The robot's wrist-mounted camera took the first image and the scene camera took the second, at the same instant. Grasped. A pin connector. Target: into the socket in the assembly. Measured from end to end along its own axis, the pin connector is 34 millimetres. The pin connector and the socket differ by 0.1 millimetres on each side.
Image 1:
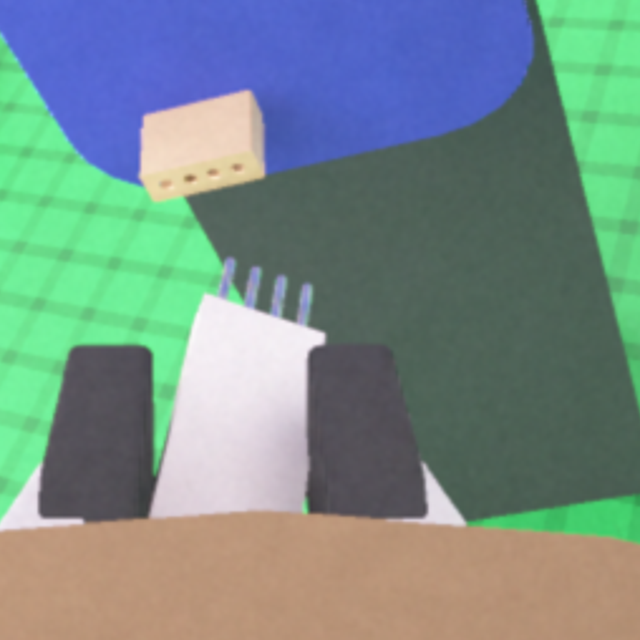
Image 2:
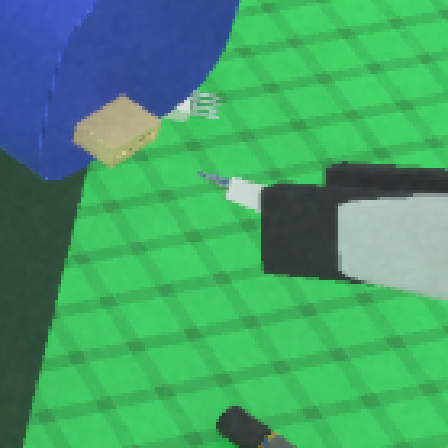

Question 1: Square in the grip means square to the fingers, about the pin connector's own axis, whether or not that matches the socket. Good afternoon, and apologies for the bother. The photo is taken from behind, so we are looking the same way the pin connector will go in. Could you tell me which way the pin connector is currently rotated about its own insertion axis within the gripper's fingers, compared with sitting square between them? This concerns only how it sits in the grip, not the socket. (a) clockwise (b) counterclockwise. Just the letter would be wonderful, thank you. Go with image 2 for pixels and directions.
a

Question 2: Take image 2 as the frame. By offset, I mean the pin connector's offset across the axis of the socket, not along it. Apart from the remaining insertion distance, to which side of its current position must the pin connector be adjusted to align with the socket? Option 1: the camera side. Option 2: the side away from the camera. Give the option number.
1

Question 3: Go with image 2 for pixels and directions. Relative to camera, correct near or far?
Near

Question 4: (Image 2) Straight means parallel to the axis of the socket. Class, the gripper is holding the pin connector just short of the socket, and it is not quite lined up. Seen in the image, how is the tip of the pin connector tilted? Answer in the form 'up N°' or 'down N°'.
down 9°

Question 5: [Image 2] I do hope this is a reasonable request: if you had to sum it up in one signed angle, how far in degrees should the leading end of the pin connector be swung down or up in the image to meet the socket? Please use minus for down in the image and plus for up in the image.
+9°

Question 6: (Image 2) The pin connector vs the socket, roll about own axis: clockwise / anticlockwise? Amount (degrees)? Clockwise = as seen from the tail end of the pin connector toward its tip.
35° clockwise

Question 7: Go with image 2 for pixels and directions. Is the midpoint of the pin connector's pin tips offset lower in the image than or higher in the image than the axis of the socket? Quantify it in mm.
3 mm higher

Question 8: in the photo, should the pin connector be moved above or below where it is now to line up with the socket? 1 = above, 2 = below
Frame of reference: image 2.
2

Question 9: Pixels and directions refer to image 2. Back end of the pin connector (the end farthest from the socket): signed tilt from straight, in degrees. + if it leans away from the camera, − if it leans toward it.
-15°

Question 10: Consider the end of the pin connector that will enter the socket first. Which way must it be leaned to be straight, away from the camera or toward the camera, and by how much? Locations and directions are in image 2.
Toward the camera, 15°
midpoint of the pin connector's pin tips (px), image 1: (269, 275)
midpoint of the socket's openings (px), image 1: (202, 176)
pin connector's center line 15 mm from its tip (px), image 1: (248, 386)
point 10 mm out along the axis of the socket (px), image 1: (201, 256)
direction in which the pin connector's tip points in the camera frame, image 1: [0.15, -0.46, 0.88]
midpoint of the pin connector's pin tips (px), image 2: (212, 177)
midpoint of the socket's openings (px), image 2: (136, 144)
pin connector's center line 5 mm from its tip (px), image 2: (236, 187)
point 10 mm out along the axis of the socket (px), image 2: (182, 176)
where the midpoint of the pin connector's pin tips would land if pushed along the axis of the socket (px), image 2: (157, 139)
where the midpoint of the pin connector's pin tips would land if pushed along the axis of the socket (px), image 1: (265, 178)

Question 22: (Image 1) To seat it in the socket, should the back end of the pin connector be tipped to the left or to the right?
right

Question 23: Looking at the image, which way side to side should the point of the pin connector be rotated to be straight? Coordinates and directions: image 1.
Left

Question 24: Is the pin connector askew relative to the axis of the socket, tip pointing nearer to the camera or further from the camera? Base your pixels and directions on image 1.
further

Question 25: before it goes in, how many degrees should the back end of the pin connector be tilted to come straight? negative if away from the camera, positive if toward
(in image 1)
-15°
